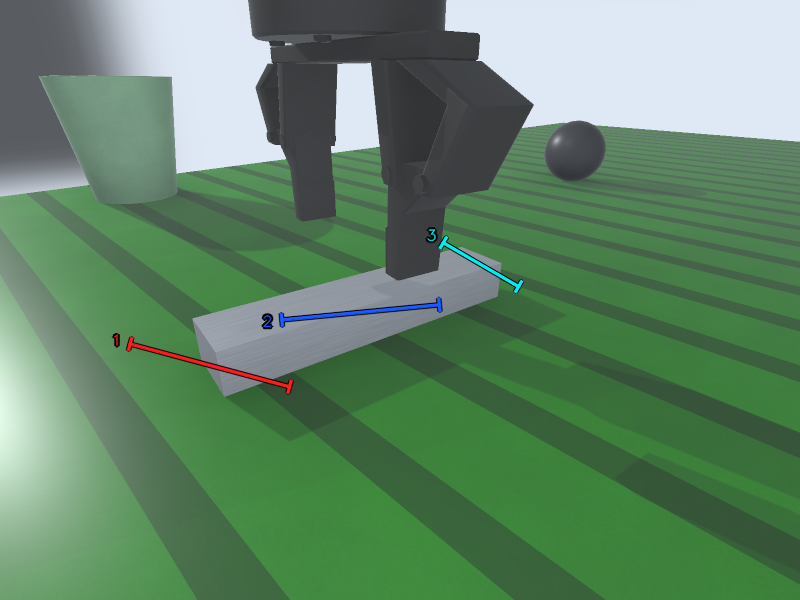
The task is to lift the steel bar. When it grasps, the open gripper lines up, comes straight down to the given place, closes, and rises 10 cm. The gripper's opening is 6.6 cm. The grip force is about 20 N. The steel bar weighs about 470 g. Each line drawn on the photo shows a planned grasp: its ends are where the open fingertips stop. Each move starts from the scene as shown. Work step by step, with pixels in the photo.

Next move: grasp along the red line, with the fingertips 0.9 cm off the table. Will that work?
Open fingertips: [130, 344] and [289, 386]
Way in: clear.
The fingers overlap it by 0.9 cm from their tips.
They meet a corner or a slope.
That's too steep for friction to hold.
Answer: No

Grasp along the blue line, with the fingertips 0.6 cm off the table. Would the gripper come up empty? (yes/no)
Open fingertips: [281, 319] and [439, 304]
Way in: a finger hits the steel bar at [440, 282].
Answer: yes
